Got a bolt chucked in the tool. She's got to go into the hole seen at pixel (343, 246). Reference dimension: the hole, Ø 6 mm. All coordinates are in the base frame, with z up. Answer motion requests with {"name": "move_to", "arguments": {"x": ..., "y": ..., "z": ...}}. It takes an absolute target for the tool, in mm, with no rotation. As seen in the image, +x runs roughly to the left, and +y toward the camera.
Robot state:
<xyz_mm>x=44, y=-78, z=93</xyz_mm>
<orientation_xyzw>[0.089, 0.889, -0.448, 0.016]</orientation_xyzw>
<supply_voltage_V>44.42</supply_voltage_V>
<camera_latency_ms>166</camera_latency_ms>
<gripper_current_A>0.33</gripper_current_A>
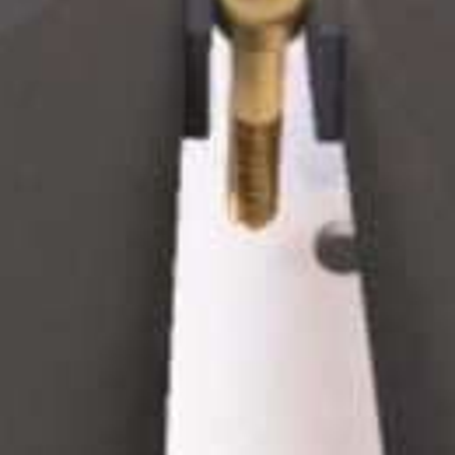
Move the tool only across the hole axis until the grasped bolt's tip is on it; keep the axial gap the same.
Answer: {"name": "move_to", "arguments": {"x": 36, "y": -77, "z": 93}}
